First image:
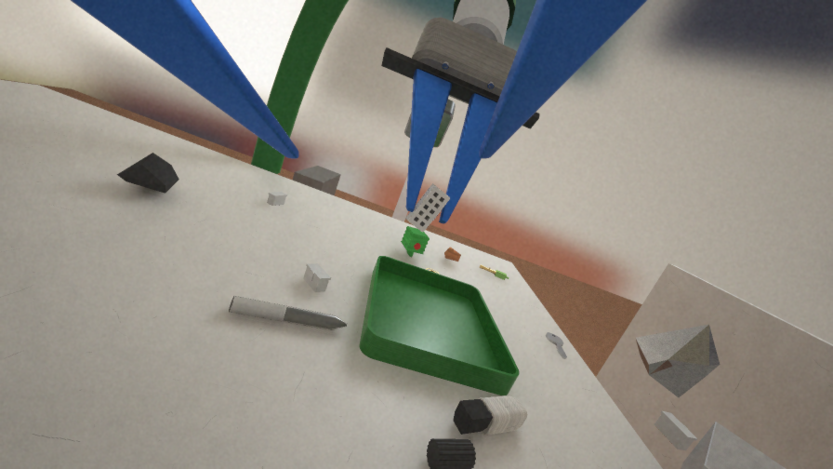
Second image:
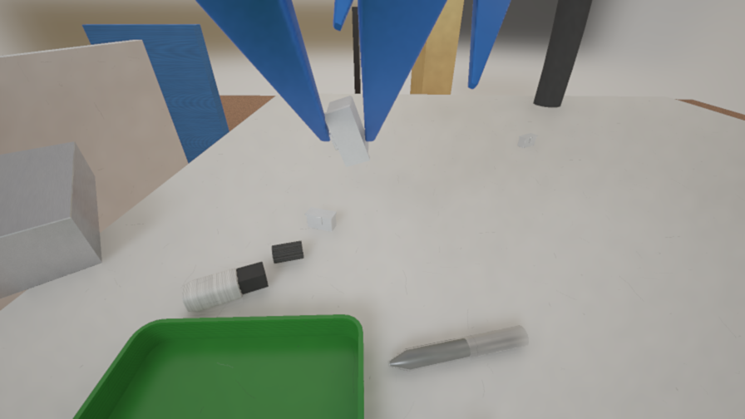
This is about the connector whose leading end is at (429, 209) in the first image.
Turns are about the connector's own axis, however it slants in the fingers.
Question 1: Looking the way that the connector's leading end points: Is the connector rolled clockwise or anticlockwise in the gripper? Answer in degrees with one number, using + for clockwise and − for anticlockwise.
-18

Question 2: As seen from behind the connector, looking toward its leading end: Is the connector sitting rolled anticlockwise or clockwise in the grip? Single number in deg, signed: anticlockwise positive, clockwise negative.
18

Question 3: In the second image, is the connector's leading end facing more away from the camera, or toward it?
away
